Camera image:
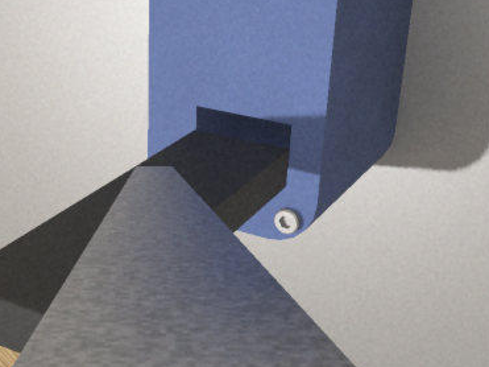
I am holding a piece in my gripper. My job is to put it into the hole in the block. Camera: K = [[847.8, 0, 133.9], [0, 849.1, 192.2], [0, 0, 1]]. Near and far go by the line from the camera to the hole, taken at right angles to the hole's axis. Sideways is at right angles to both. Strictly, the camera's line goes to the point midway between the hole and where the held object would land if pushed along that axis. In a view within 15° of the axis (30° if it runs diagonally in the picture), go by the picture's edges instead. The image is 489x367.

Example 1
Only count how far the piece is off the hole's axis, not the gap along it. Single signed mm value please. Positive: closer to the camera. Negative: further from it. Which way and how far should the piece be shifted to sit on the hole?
-1.5
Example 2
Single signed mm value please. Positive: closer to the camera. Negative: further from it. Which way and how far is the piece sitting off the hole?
1.5
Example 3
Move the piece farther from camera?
Yes
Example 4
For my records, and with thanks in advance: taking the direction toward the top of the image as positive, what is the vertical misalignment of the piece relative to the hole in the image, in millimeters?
-3.3 mm
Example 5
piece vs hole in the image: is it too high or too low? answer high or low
low
